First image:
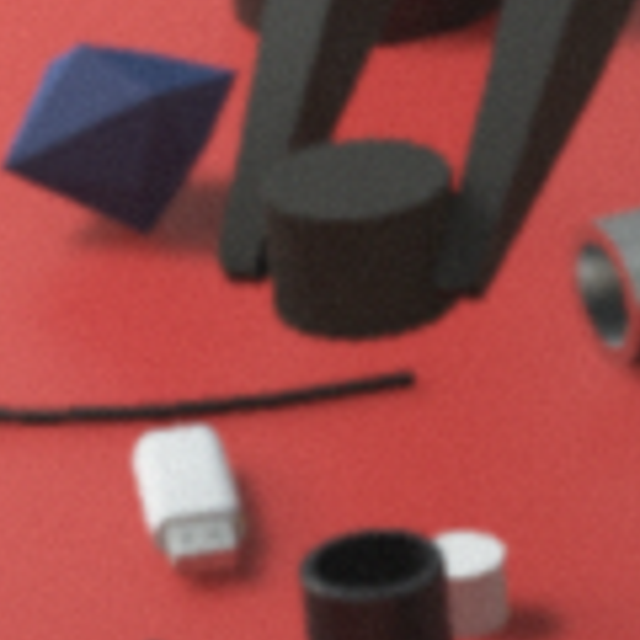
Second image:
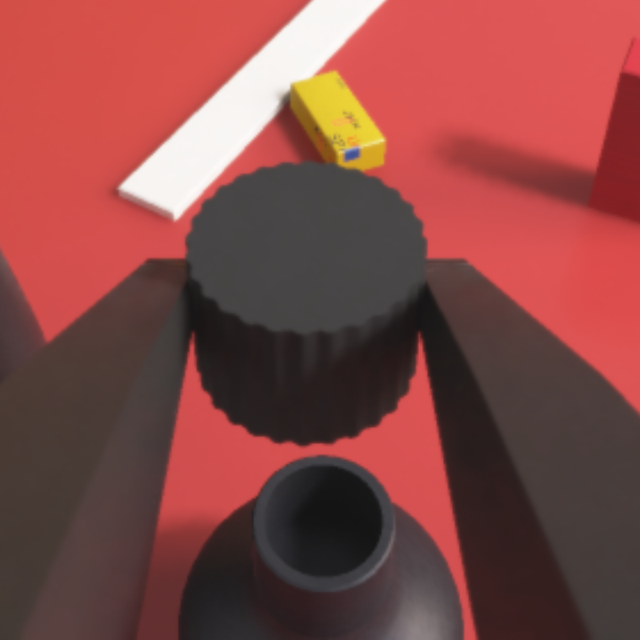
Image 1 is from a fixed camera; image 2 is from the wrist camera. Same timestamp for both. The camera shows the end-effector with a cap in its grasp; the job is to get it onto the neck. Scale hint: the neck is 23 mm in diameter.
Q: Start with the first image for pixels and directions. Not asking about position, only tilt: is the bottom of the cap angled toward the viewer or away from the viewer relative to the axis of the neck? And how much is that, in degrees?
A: away, 2°
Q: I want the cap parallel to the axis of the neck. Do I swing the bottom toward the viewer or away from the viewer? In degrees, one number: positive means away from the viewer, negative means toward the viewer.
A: -2
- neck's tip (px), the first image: [372, 560]
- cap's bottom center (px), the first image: [368, 298]
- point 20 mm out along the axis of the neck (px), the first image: [361, 444]
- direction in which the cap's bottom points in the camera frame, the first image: [0.08, 0.92, 0.38]
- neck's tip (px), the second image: [323, 518]
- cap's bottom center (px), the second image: [306, 350]
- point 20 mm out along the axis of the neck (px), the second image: [325, 447]
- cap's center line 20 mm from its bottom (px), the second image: [306, 241]
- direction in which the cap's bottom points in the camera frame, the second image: [0.00, 0.80, 0.60]
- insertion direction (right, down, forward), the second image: [0.00, 0.78, 0.63]
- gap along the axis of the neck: 44 mm
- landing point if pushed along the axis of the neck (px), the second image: [305, 524]
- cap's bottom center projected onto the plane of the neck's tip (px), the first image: [391, 559]
